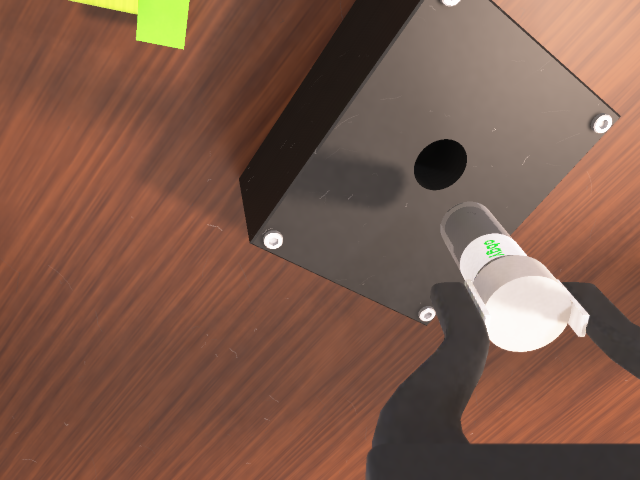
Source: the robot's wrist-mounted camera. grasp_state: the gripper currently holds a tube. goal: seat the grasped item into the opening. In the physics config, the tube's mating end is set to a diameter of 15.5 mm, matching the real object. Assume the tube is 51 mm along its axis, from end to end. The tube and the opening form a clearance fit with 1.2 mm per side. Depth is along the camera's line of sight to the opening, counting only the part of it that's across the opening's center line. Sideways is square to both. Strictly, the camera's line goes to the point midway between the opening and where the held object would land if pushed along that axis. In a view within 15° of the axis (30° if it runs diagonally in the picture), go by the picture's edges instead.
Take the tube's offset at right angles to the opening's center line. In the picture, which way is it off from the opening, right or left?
left
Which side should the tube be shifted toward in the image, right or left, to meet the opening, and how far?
Right, 6 mm
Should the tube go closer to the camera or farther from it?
Closer
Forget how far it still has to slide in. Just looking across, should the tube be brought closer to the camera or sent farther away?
closer
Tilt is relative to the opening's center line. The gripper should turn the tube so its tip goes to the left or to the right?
So the tip goes to the left.
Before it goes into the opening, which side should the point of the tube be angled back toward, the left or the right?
It should be angled back toward the left.
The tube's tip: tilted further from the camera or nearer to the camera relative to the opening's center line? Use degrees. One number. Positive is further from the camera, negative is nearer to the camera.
+14
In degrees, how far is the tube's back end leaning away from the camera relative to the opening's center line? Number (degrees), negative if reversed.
-14
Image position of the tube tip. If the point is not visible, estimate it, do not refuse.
x=465, y=225
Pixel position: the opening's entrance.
x=440, y=165
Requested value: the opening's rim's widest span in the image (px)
58 px
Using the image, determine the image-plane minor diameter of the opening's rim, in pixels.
46 px
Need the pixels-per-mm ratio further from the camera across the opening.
2.6
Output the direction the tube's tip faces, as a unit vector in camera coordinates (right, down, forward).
[0.00, -0.41, 0.91]
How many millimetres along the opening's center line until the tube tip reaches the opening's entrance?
23 mm
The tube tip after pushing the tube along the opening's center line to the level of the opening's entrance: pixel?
x=437, y=190
